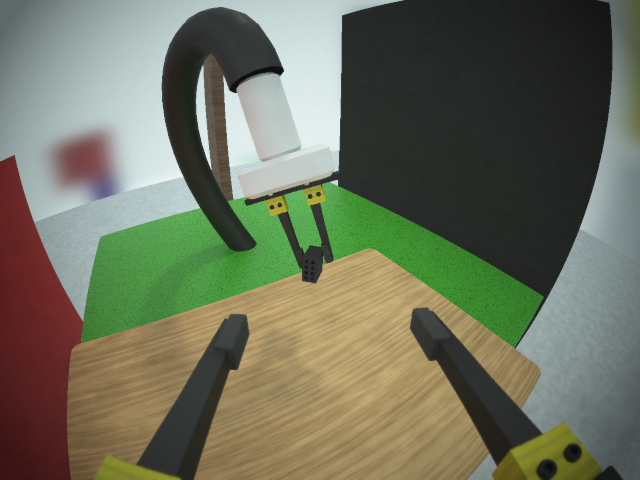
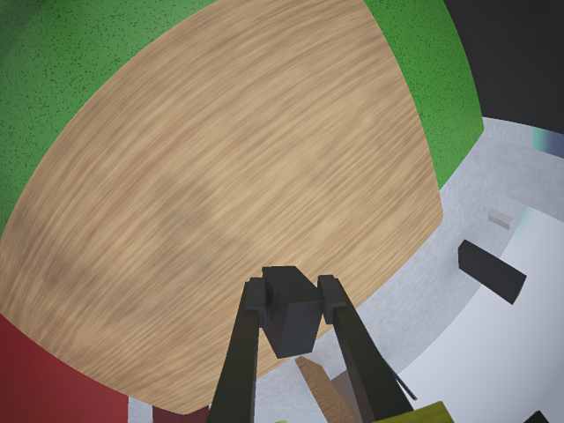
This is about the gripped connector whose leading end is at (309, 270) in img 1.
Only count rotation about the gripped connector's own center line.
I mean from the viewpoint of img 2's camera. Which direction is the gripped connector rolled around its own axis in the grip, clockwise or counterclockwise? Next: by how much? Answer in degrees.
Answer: counterclockwise, 19°

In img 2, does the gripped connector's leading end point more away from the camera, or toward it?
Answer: away

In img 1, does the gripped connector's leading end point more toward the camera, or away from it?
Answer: toward

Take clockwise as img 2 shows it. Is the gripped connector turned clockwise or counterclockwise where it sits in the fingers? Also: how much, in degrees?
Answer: counterclockwise, 19°

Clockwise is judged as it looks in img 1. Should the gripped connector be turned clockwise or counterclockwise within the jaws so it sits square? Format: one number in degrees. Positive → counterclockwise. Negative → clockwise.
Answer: +19
